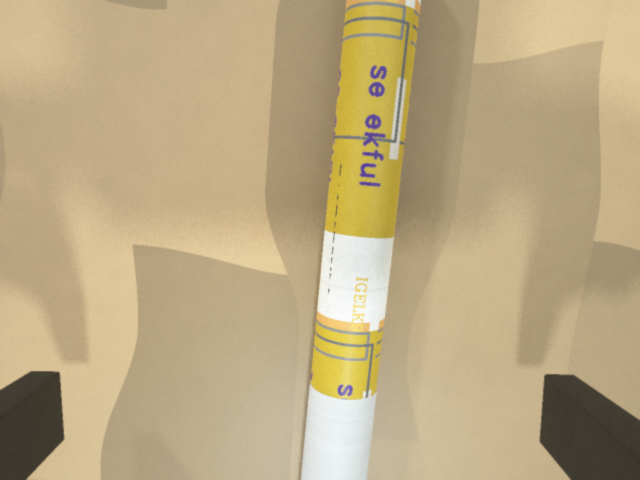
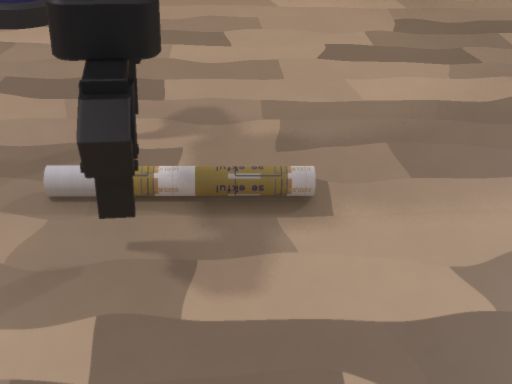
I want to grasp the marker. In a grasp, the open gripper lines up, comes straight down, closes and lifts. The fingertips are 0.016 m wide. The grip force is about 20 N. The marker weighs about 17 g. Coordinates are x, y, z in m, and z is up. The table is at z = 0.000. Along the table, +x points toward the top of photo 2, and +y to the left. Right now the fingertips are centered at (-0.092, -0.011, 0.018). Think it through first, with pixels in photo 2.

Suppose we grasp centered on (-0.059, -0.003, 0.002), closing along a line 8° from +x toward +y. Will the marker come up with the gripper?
Open fingertips: (122, 115) and (116, 200)
Their height above the table: 0.002 m
Way in: clear.
The fingers overlap it by 0.014 m from their tips.
Width at the pads: 0.022 m
Once gripped, the pads press on it head-on.
Weight: about 17 g
Center of mass: (181, 180), 0.032 m horizontally from the middle of where it's gripped
The pads can hold that.
Answer: Yes
